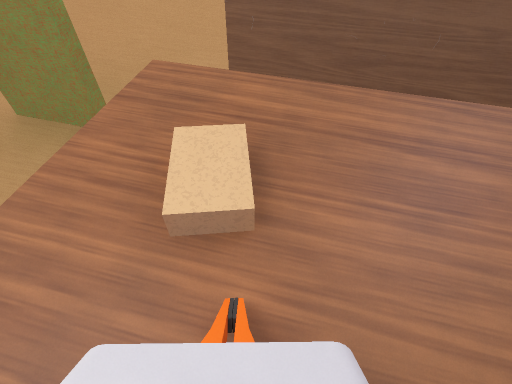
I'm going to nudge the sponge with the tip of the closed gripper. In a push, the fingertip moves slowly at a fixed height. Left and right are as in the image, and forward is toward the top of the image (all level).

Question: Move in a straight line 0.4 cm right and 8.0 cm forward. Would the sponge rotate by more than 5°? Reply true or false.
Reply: true

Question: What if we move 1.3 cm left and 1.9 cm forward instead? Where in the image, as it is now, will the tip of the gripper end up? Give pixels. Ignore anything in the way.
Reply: (215, 273)

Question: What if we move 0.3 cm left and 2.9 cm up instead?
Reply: (225, 283)

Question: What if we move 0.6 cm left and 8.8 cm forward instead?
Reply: (232, 190)
